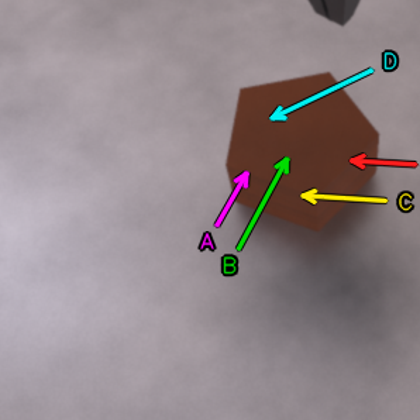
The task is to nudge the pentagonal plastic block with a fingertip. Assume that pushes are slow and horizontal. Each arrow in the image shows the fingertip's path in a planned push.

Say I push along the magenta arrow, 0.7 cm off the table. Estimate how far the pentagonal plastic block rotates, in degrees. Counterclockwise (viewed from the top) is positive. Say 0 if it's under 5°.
-19
